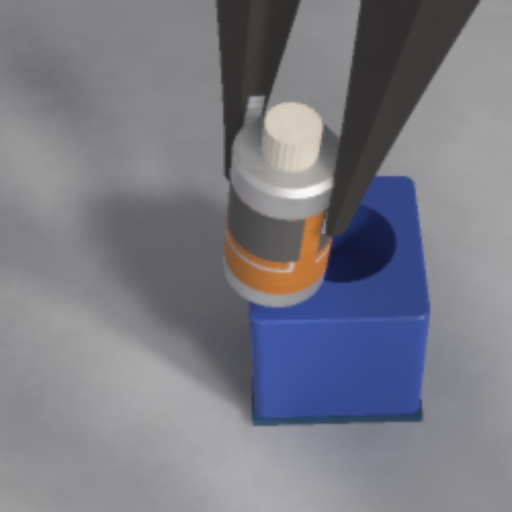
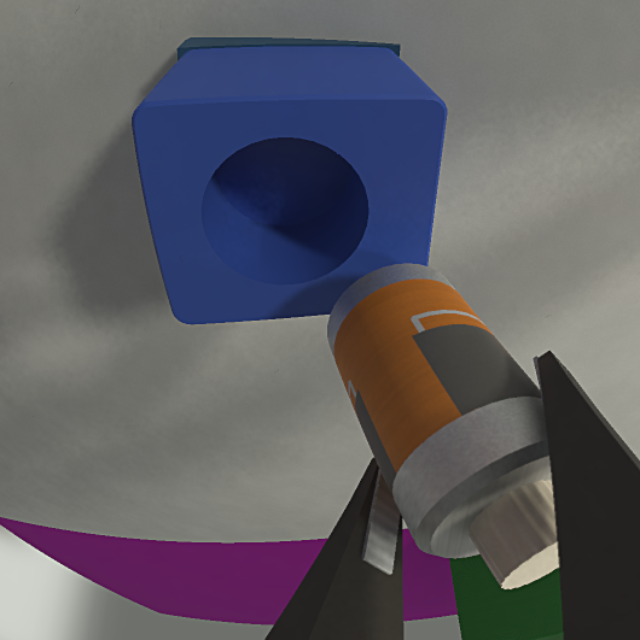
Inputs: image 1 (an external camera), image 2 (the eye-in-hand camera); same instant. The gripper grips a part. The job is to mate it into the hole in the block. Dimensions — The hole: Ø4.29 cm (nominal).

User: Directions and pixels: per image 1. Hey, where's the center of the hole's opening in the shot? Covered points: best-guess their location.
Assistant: (340, 240)
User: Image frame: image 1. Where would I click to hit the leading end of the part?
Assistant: (273, 268)
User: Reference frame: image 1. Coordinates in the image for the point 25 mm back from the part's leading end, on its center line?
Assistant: (279, 224)
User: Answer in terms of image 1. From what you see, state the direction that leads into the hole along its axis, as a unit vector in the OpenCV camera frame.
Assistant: [-0.01, 0.63, 0.78]
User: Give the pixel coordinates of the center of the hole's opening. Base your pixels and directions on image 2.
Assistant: (285, 217)
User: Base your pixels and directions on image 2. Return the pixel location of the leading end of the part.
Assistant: (391, 318)
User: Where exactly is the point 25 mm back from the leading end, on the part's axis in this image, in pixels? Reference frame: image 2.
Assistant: (428, 381)
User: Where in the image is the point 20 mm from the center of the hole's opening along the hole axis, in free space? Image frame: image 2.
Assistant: (288, 266)
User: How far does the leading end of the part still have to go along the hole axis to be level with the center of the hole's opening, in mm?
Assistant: 13.3 mm
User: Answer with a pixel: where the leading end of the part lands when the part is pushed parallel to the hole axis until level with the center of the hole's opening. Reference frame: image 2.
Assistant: (381, 287)
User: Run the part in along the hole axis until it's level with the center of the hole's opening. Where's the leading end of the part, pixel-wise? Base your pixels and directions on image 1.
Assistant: (274, 293)
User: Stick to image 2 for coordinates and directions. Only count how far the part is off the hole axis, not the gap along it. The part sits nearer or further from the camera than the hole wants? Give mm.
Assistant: Further, 29.1 mm.
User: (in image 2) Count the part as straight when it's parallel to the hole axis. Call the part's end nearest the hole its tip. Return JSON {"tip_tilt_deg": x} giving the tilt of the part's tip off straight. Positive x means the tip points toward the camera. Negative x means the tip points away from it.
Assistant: {"tip_tilt_deg": -5}
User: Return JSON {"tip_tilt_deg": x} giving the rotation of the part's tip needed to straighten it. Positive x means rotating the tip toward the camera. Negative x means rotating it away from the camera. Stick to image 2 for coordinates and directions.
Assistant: {"tip_tilt_deg": 5}
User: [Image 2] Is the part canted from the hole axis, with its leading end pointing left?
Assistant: yes
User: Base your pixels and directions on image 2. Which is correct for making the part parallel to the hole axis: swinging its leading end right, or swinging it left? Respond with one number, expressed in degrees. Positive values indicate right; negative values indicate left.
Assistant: 7
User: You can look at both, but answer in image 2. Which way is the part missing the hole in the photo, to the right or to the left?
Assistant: It's missing it to the right.
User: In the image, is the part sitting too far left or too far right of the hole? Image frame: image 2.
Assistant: Right
